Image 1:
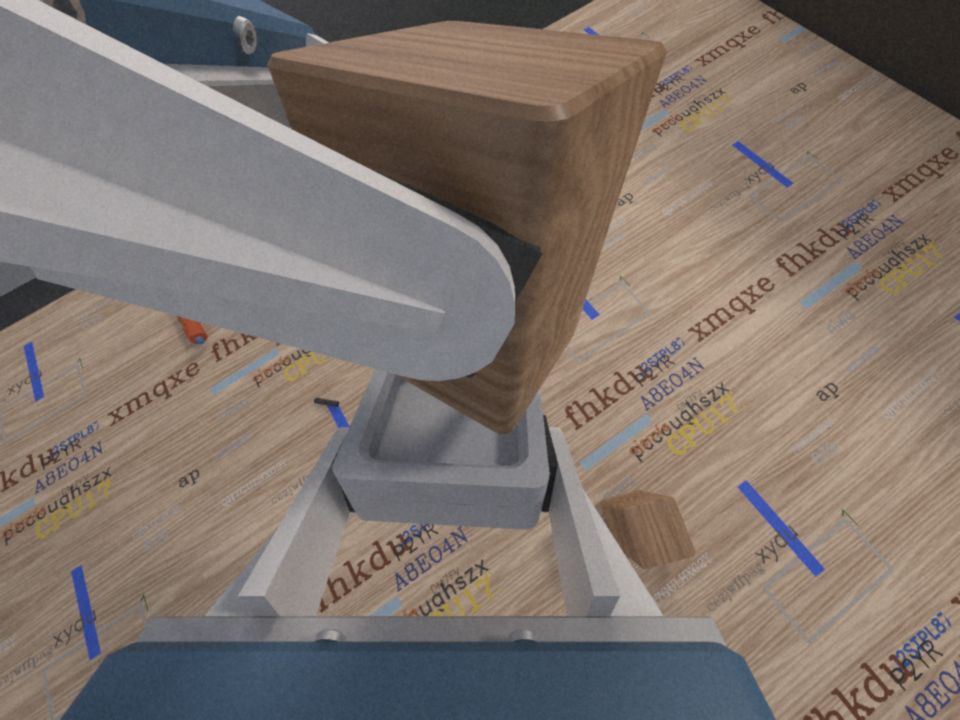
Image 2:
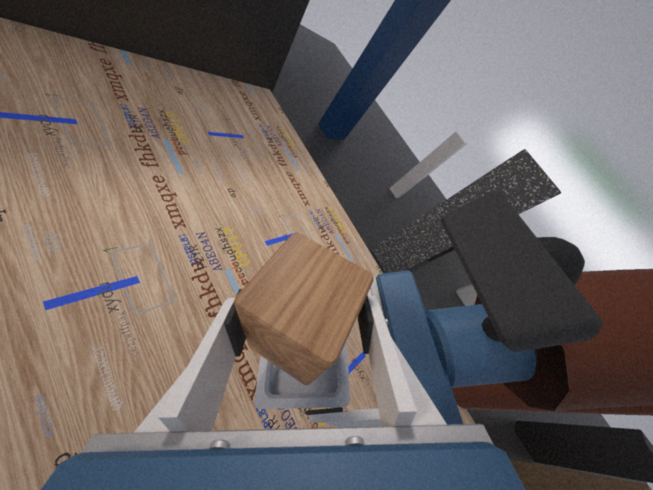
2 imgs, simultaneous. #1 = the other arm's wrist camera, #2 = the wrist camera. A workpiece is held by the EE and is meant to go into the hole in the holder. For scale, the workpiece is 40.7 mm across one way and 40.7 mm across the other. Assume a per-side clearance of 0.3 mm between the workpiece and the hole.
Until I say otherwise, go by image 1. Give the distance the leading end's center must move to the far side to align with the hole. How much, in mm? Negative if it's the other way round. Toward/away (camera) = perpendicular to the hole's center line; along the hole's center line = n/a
-2

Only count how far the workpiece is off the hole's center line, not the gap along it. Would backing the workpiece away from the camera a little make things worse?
Yes
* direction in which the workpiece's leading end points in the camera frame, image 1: [-0.01, 0.63, 0.78]
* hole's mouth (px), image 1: (451, 399)
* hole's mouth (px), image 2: (304, 354)

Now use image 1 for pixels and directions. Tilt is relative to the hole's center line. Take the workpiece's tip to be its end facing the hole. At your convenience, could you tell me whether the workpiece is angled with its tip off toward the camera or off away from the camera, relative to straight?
Away

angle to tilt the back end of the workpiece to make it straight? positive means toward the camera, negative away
-10°

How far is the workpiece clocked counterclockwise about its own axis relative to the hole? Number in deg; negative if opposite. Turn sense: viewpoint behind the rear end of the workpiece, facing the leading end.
-29

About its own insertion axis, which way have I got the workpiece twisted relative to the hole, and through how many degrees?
Clockwise, through 29 degrees.

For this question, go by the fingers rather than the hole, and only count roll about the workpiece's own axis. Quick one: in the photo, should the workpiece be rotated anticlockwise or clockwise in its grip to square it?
It should be rotated anticlockwise in its grip.
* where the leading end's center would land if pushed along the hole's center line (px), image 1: (480, 392)
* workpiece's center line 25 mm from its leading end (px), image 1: (480, 270)

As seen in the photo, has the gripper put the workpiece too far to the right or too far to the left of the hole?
It has put it too far to the right.

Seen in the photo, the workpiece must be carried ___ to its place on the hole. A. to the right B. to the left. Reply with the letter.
B
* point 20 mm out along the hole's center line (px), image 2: (301, 348)
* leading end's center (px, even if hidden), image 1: (479, 346)
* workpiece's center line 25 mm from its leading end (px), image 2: (301, 318)
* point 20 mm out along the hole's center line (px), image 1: (446, 348)

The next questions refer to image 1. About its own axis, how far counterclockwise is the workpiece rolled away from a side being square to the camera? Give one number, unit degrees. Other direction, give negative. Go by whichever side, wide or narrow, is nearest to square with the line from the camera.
-32

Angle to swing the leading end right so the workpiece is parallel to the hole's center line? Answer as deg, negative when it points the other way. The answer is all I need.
0
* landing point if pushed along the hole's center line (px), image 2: (299, 340)
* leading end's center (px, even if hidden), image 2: (296, 332)

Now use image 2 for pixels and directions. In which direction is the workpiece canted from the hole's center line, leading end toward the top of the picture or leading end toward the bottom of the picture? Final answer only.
down
